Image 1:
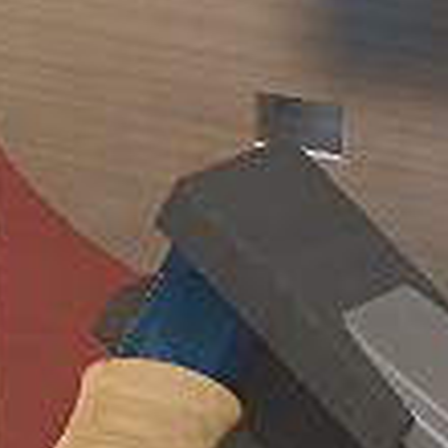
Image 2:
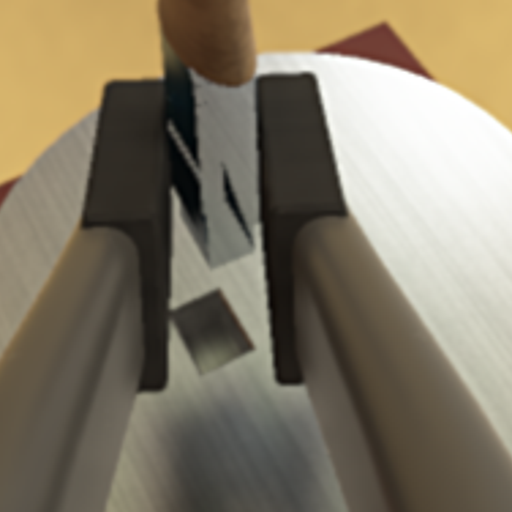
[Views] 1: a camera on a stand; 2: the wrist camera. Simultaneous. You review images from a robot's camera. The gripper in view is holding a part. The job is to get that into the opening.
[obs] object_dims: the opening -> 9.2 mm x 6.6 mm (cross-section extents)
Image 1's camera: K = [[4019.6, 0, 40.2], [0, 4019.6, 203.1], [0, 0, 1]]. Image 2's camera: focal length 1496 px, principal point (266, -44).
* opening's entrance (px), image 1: (299, 126)
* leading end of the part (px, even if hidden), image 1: (256, 212)
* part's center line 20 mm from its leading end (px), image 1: (198, 324)
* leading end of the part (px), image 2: (217, 235)
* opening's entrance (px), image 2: (210, 330)
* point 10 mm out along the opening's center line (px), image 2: (203, 281)
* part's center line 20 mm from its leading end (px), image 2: (210, 114)
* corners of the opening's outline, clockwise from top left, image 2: (169, 313), (218, 290), (252, 348), (202, 372)
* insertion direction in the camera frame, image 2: [0.05, 0.73, 0.68]
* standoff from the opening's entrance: 18.3 mm
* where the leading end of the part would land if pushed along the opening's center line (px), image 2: (228, 327)
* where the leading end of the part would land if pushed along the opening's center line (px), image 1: (306, 111)
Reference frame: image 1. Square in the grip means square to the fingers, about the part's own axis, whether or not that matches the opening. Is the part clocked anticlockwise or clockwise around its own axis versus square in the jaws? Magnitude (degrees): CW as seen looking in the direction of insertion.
23° anticlockwise
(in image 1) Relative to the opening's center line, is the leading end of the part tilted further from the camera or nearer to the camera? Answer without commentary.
further
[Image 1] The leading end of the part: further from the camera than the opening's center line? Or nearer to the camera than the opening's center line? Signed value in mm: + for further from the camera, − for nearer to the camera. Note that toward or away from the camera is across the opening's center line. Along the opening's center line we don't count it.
-2.2
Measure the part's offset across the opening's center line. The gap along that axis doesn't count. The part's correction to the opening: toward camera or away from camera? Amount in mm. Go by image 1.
Away from camera, 2.2 mm.
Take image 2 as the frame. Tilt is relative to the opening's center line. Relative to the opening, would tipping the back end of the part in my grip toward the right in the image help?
No
